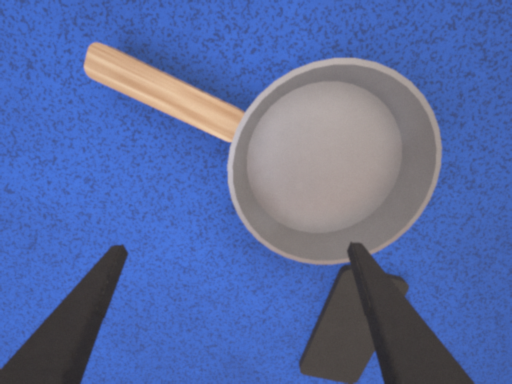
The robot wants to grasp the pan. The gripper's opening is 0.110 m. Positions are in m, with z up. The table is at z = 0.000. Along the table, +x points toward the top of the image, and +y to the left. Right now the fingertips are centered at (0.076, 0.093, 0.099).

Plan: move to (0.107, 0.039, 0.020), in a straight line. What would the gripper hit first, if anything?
The pan
